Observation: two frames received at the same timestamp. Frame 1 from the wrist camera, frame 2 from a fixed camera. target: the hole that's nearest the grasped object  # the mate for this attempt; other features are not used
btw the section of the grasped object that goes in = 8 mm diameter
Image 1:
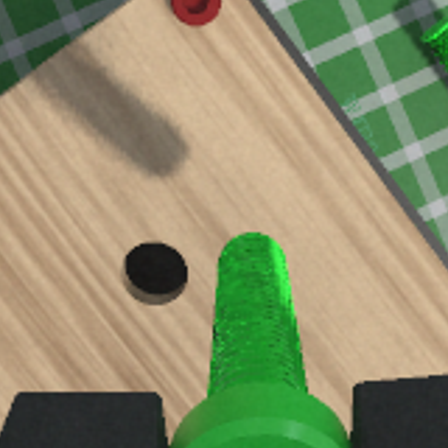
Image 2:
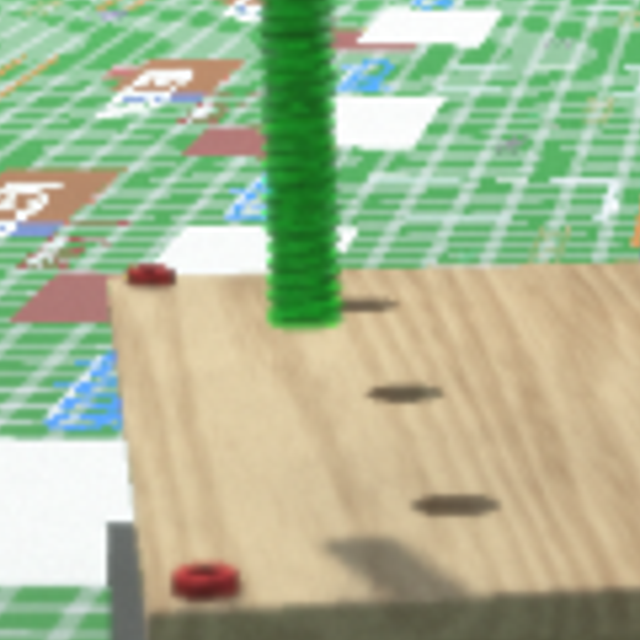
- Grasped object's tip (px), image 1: [252, 263]
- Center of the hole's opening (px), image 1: [154, 273]
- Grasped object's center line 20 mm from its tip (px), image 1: [254, 321]
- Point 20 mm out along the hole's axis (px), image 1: [139, 323]
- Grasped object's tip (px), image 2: [305, 323]
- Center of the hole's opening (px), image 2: [456, 505]
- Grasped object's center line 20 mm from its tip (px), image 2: [299, 124]
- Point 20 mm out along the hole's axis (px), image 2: [453, 313]
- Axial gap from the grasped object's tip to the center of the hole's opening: 19.1 mm
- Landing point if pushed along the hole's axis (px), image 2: [310, 507]
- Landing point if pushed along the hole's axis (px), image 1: [250, 223]
